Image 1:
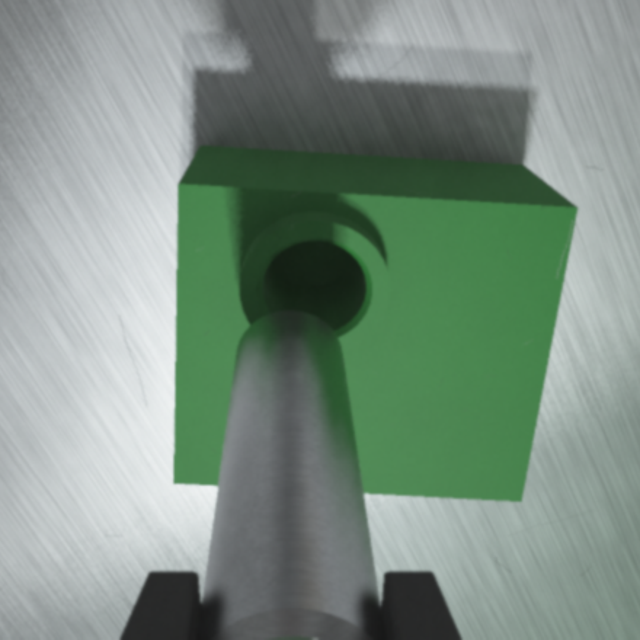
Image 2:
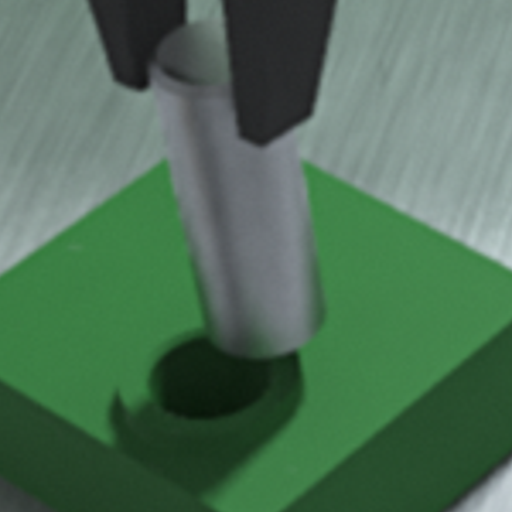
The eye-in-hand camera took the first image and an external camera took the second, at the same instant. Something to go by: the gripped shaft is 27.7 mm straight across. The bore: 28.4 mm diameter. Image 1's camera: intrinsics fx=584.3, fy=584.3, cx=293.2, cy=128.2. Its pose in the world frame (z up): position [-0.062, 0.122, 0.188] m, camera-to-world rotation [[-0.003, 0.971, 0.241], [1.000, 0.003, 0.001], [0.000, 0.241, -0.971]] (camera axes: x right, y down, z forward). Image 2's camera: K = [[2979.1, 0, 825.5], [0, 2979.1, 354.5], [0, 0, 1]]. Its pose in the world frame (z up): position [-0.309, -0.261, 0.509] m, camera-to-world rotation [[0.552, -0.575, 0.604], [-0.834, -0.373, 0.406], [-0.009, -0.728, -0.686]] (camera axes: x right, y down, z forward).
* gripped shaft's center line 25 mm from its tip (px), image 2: (250, 238)
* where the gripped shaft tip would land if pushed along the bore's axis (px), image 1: (289, 335)
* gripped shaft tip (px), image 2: (266, 322)
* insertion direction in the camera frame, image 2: [0.01, 0.73, 0.69]
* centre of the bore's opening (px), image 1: (314, 291)
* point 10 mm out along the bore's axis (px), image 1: (316, 311)
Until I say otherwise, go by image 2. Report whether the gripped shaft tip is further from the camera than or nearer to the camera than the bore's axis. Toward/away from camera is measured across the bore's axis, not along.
further
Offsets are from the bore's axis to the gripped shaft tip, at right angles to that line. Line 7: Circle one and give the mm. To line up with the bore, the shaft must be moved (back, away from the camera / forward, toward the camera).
Forward, toward the camera, 3.7 mm
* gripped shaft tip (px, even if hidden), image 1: (289, 353)
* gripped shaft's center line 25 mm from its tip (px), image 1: (289, 423)
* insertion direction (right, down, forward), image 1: [0.00, -0.24, 0.97]
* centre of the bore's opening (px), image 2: (209, 372)
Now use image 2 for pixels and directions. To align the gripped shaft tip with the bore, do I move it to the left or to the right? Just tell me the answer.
left
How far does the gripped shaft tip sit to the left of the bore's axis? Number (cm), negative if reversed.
-1.46
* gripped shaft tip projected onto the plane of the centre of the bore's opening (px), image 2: (271, 349)
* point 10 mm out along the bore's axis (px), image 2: (202, 339)
